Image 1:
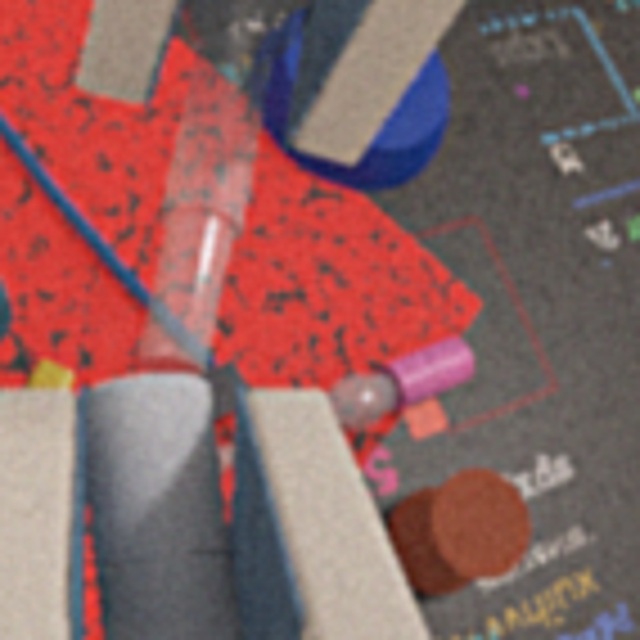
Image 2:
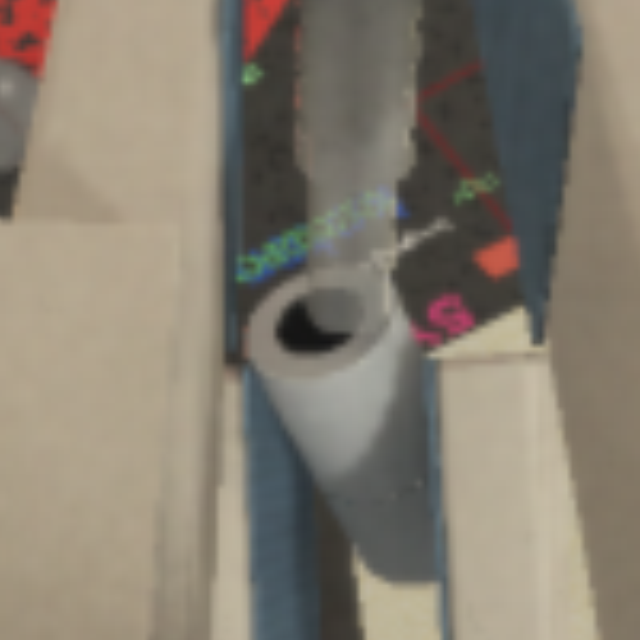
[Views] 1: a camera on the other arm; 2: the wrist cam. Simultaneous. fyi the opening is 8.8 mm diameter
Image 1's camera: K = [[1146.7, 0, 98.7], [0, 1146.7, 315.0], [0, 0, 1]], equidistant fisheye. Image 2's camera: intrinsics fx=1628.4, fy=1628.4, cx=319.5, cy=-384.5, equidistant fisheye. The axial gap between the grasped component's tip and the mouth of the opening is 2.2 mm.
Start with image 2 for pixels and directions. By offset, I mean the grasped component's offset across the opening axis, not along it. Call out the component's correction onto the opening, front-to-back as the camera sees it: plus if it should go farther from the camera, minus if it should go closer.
+2.1 mm

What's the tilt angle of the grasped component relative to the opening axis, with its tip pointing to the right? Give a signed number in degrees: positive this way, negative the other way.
-19
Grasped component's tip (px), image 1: (170, 368)
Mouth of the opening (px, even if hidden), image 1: (142, 392)
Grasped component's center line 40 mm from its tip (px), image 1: (229, 79)
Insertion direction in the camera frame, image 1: [0.11, 0.94, -0.33]
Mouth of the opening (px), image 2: (319, 321)
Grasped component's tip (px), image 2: (347, 306)
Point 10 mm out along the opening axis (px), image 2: (285, 249)
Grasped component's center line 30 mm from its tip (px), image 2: (357, 44)
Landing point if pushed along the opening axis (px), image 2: (354, 321)
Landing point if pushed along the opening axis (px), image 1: (173, 387)

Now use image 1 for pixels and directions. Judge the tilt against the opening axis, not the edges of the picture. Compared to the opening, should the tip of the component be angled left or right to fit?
Right.

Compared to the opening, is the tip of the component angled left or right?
Left.
